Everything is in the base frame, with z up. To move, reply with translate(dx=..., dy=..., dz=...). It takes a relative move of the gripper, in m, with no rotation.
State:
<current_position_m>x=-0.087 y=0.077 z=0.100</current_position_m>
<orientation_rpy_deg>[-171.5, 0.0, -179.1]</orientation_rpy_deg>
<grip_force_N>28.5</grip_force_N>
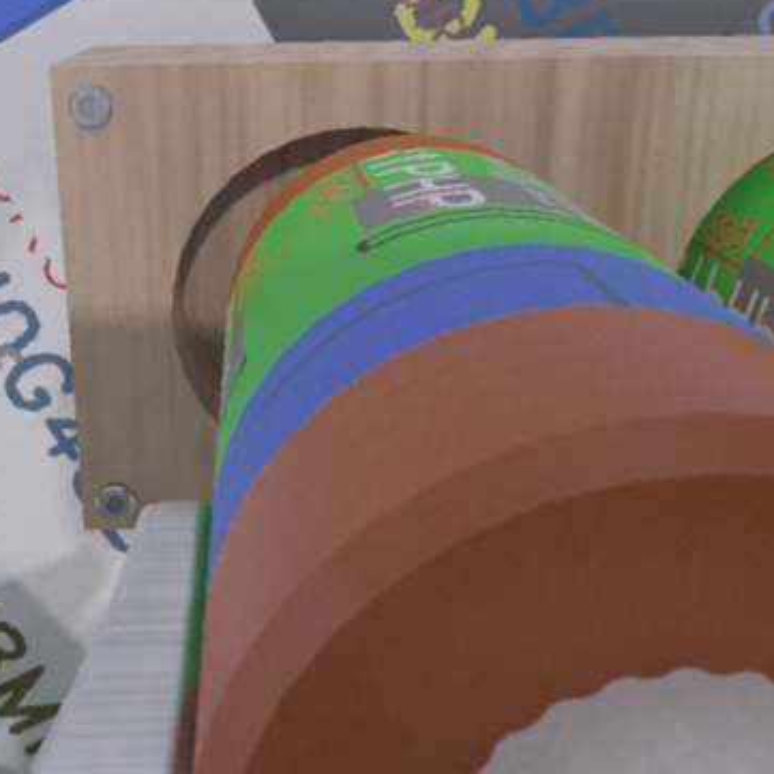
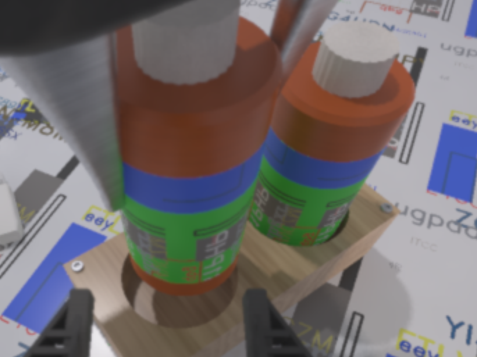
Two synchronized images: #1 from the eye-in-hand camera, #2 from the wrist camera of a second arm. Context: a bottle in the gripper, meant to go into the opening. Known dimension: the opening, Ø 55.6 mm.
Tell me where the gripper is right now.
x=-0.087 y=0.077 z=0.100
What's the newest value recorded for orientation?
[-171.5, 0.0, -179.1]
